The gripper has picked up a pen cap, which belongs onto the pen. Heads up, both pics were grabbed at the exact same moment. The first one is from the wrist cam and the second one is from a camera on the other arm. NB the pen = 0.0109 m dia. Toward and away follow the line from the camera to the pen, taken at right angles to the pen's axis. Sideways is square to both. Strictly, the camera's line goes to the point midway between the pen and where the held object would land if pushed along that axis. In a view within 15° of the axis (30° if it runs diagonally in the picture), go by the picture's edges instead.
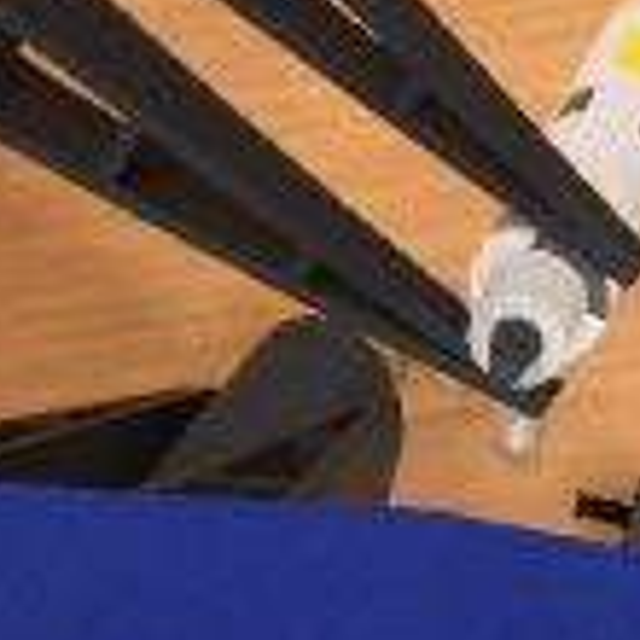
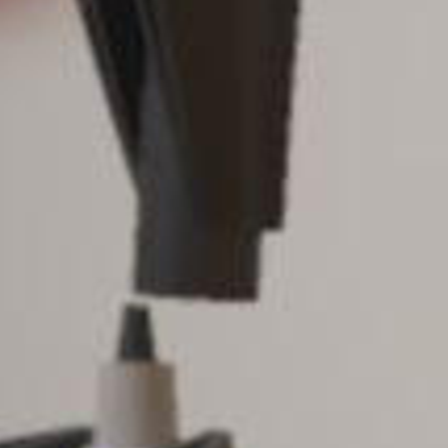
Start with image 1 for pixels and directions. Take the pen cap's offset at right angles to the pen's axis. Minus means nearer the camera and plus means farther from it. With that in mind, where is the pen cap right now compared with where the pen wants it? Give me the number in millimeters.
+10.6 mm
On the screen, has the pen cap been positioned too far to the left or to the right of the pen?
It has been positioned too far to the left.
